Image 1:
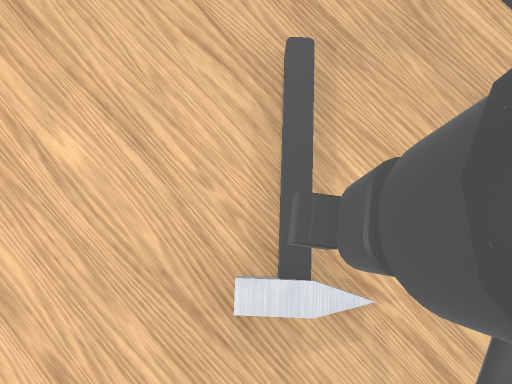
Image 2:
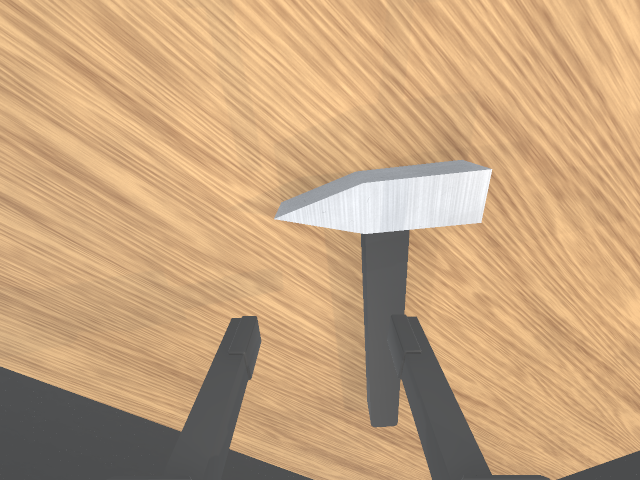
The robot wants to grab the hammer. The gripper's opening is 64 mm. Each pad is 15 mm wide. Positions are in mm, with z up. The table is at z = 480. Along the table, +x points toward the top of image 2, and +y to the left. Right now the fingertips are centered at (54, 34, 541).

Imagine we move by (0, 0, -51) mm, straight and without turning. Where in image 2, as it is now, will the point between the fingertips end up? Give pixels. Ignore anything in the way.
(323, 270)

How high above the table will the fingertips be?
11 mm

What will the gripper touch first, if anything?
The hammer
